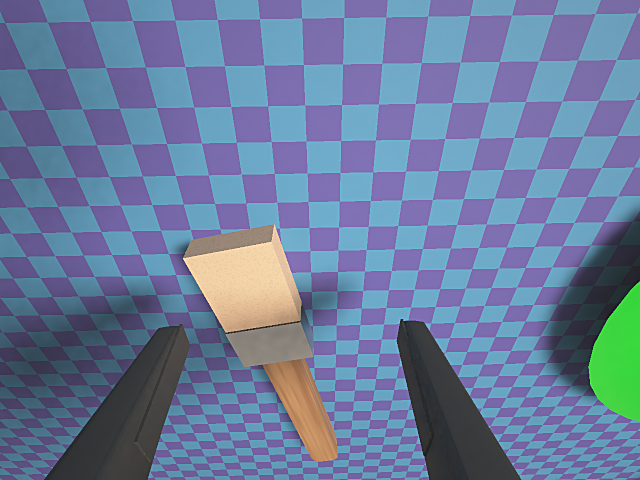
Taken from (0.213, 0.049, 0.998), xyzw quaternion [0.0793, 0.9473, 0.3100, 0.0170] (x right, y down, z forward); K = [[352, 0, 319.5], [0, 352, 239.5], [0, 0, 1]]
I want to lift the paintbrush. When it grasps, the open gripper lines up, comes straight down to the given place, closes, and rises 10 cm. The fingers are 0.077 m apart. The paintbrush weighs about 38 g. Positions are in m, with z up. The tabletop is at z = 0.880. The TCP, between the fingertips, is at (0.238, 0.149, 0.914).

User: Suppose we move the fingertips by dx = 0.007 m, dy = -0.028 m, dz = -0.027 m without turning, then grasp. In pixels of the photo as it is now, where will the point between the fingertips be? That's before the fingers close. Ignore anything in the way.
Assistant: (263, 229)

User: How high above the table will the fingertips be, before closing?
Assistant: 0.007 m

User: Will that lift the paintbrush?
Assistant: No.
